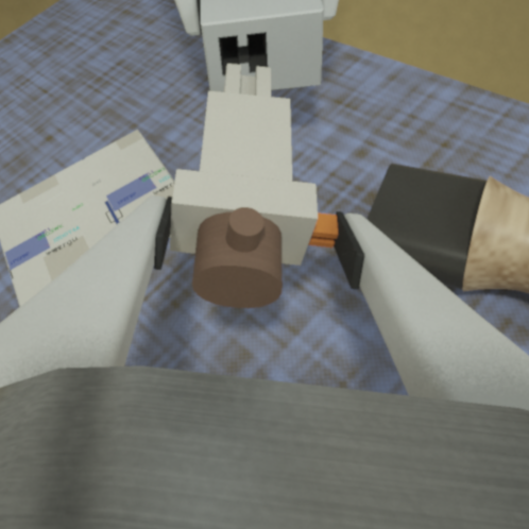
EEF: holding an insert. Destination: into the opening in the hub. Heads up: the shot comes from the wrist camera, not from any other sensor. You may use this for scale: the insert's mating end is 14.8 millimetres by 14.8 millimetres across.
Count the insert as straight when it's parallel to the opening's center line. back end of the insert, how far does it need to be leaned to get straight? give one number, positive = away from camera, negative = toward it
-2°

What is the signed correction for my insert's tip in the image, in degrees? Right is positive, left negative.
-5°

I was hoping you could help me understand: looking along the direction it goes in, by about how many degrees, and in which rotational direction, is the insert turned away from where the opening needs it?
11° clockwise
